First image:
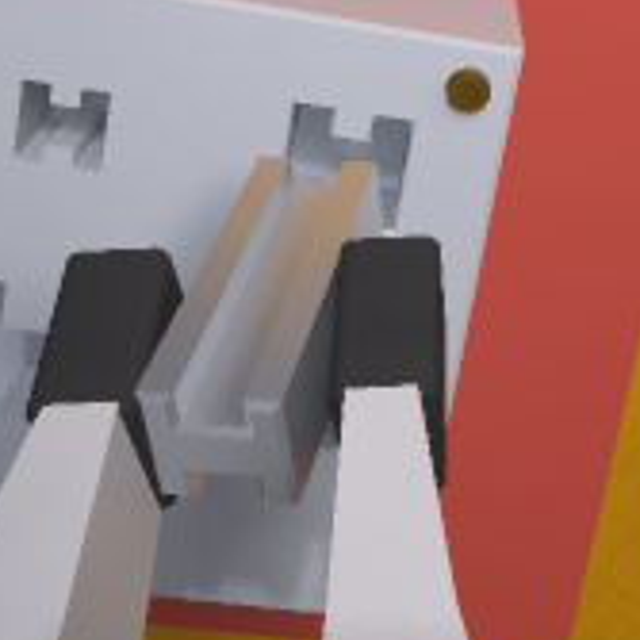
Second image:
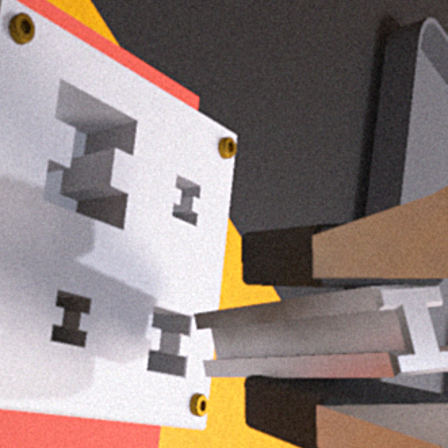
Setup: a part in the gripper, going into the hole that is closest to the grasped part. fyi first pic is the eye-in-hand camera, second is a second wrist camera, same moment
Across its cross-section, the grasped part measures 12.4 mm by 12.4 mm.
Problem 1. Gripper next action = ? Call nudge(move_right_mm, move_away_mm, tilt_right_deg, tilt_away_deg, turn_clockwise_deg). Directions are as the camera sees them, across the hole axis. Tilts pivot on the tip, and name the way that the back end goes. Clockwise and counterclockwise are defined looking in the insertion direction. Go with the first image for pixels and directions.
nudge(1.1, 0.3, 6, -18, 12)
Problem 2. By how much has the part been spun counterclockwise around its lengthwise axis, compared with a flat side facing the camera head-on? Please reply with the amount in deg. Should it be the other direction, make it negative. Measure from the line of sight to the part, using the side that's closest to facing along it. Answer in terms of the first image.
24
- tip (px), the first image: (325, 201)
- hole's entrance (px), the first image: (343, 169)
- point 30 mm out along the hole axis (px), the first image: (313, 296)
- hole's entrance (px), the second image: (170, 342)
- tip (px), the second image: (222, 343)
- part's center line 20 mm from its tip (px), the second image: (327, 335)
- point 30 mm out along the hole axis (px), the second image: (347, 362)
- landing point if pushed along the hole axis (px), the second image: (172, 337)
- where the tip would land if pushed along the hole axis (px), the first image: (335, 165)
